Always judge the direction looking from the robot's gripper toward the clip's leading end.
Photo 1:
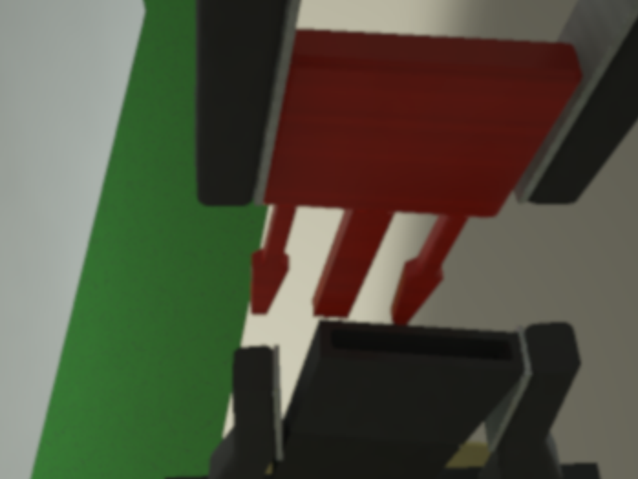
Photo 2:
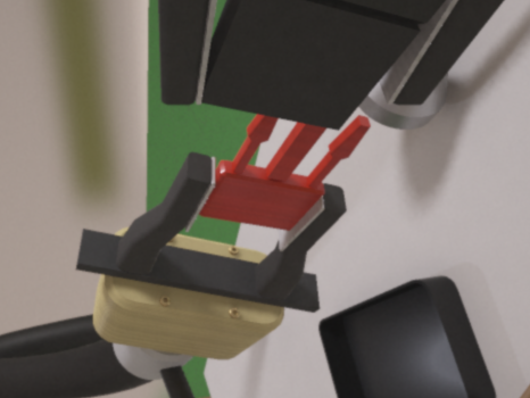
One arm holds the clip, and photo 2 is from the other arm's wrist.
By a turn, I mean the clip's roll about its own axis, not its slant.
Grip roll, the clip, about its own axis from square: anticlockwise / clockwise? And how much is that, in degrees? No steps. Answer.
clockwise, 4 deg
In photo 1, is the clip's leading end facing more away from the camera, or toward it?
away
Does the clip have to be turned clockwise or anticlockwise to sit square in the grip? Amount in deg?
anticlockwise, 4 deg
